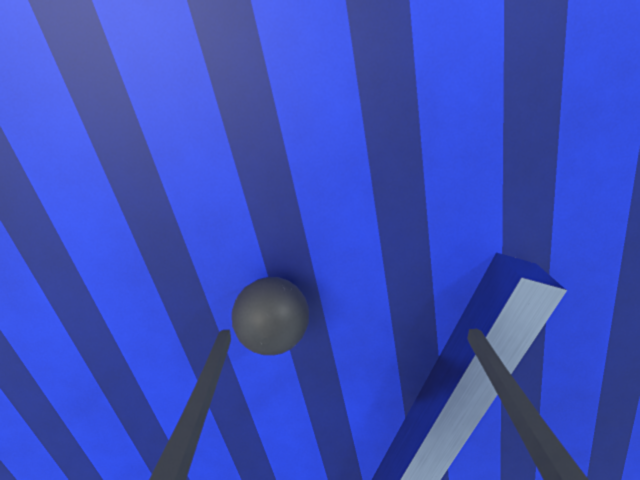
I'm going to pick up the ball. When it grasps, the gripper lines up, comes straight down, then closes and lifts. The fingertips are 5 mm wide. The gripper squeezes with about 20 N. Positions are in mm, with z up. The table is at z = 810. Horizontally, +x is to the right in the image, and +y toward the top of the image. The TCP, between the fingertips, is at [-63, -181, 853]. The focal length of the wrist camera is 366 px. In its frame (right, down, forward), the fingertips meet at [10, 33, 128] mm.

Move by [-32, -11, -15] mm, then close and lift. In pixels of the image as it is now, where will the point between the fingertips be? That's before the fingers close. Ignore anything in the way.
[265, 333]

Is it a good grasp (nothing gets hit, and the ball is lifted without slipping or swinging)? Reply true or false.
false

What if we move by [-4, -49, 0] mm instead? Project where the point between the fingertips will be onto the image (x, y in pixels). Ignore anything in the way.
[334, 431]

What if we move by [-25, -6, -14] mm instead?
[281, 323]

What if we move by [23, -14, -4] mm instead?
[408, 356]
